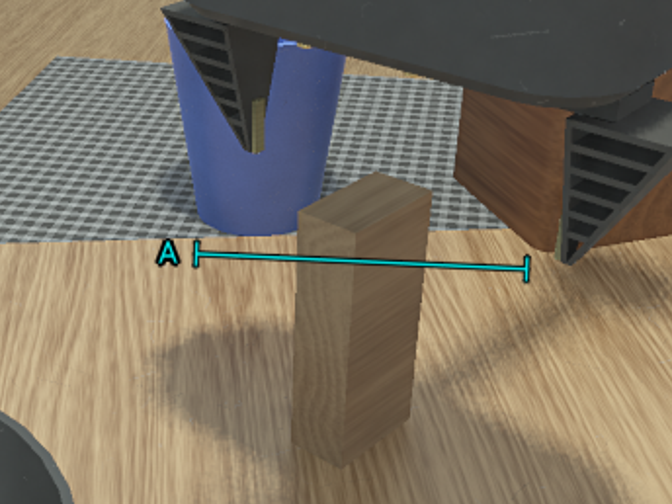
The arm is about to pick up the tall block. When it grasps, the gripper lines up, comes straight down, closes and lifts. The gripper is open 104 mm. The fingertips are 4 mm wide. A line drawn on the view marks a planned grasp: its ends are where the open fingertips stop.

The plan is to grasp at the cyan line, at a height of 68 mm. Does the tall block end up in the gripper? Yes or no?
Yes
